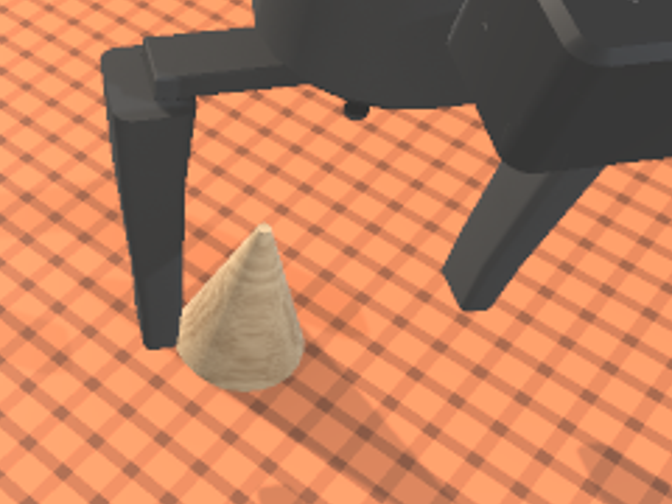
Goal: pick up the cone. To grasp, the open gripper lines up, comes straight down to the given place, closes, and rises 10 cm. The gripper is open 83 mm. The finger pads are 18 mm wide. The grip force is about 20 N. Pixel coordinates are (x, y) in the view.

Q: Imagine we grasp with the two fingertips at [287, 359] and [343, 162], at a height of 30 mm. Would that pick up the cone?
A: No
